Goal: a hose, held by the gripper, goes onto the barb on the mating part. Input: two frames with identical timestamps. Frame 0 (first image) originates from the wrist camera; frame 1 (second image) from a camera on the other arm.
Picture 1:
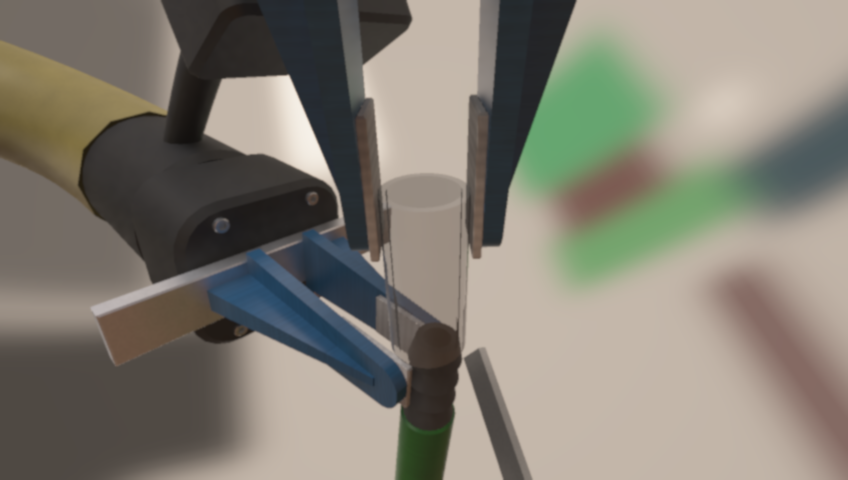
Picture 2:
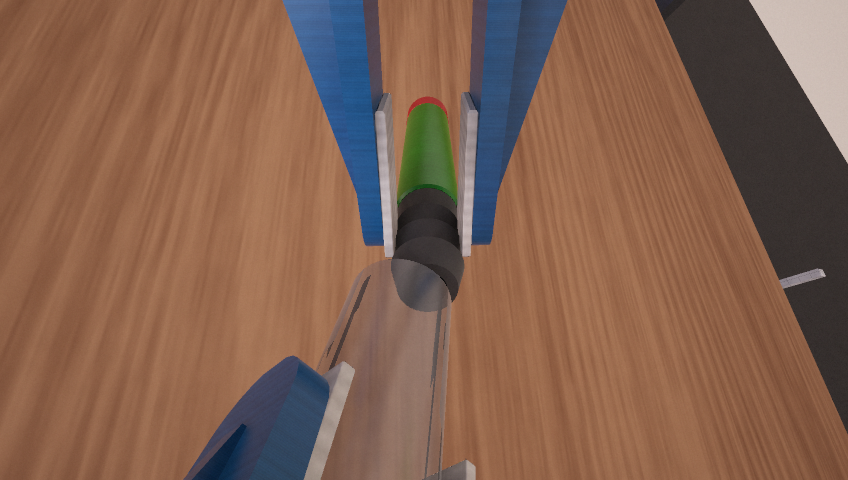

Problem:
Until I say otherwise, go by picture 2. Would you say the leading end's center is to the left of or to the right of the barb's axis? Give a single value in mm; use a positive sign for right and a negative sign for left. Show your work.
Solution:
Leading end at (400, 301), barb at (427, 288)
Gap along the axis ≈ 2.6 mm
Pushed straight on, it lands at (401, 291)
Its miss has a component of 25.9 px left
Scale that way ≈ 5.55 px/mm
Offset = 25.9 / 5.55 = 4.7 mm
Answer: -4.7
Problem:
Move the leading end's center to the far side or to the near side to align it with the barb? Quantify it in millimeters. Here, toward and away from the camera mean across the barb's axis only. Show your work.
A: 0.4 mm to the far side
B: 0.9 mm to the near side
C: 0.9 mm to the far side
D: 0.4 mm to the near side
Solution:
Picture 2: leading end at (400, 301), barb at (427, 288)
Picture 1: leading end at (428, 340), barb at (437, 337)
Let g be the gap along the axis, d the offset away from picture 2's camera, and s the offset to the right in picture 2
s ≈ -4.7 mm
In picture 2 it looks 2.2 mm out along the axis: 0.63 g + 0.77 d + 0.04 s = 2.2
In picture 1 it looks -1.0 mm out along the axis: 0.73 g - 0.42 d + 0.54 s = -1.0
Solving: g = 2.6 mm, d = 0.9 mm
Answer: B
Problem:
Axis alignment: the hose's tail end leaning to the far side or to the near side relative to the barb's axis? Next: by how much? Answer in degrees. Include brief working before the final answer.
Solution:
Leading end at (400, 301)
30 mm back along its center line: (361, 465)
If it were straight, that would be at (386, 476)
The difference has a component of 8.9 px to the near side
At about 4.8 px/mm, that's 8.9 / 4.8 = 1.9 mm
Its tail end leans asin(1.9 / 30) = 4° that way, so its leading end points to the far side
Answer: 4 degrees to the near side
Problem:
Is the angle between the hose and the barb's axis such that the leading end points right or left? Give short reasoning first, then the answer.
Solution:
Leading end at (400, 301)
30 mm back along its center line: (361, 465)
If it were straight, that would be at (386, 476)
The difference has a component of 24.4 px left
At about 8.91 px/mm, that's 24.4 / 8.91 = 2.7 mm
Its tail end leans asin(2.7 / 30) = 5° that way, so its leading end points right
Answer: Right
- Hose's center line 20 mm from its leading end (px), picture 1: (426, 271)
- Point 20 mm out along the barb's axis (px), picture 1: (446, 271)
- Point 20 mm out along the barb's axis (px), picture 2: (427, 381)
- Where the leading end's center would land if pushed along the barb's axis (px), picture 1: (427, 347)
